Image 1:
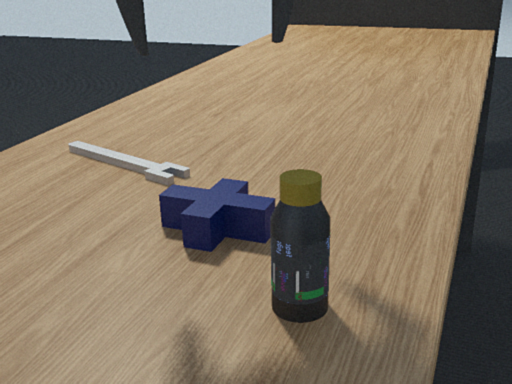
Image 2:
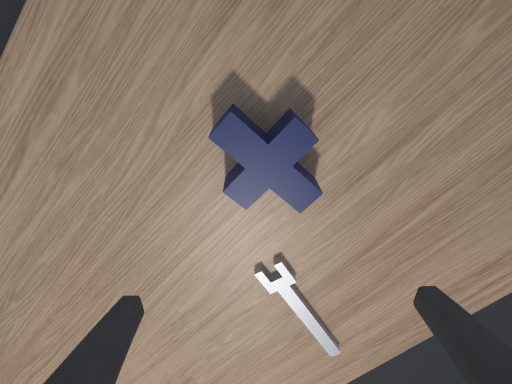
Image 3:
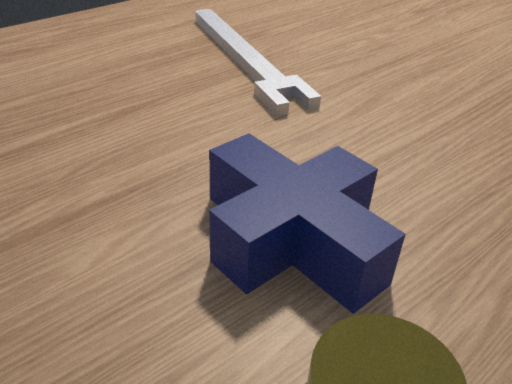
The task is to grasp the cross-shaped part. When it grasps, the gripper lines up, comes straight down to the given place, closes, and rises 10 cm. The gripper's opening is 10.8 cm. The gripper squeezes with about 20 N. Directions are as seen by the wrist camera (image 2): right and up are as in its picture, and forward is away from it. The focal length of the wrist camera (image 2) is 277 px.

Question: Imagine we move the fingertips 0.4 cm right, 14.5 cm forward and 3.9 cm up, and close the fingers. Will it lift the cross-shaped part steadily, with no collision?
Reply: No

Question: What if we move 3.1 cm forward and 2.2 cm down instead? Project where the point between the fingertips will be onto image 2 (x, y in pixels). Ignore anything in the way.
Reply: [274, 320]

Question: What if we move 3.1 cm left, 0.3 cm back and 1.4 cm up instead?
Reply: [200, 267]

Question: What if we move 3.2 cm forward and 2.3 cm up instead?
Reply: [274, 229]

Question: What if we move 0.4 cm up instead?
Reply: [279, 289]

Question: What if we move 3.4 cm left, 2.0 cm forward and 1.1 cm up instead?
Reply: [202, 259]

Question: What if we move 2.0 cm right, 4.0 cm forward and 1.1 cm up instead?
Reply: [310, 250]

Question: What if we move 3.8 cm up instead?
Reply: [279, 203]

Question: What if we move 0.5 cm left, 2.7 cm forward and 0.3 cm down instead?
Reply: [265, 284]
